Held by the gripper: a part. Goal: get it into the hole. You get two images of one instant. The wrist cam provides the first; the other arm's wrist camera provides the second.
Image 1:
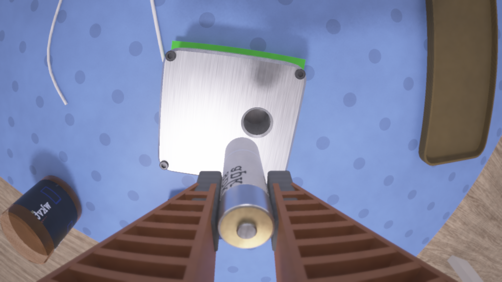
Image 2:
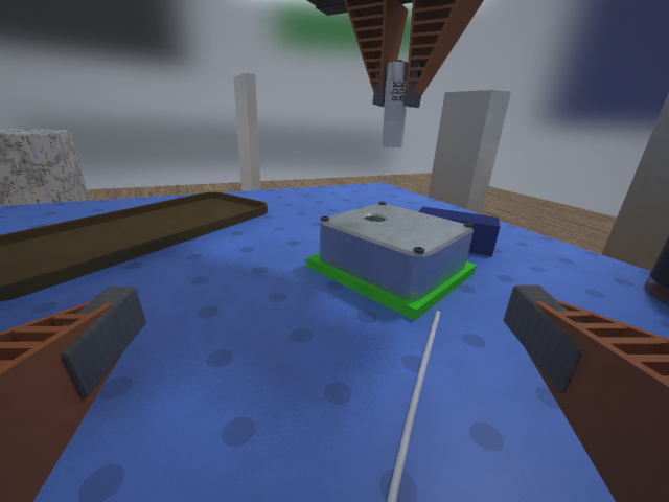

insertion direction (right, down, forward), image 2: [-0.04, 0.92, 0.40]
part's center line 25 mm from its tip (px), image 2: (395, 106)
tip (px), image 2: (392, 146)
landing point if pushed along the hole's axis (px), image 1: (242, 119)
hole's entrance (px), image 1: (257, 122)
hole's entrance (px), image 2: (375, 217)
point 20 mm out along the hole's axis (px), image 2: (377, 191)
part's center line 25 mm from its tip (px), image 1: (243, 181)
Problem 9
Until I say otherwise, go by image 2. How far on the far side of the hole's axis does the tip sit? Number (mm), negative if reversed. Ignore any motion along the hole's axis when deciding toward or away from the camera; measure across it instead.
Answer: -6
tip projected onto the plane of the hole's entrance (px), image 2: (383, 220)
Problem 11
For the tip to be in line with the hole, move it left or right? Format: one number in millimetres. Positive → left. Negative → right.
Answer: 7
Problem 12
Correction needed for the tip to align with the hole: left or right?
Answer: left
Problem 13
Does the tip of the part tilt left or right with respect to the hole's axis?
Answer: right
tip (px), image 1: (241, 152)
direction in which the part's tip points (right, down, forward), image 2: [-0.01, 0.92, 0.39]
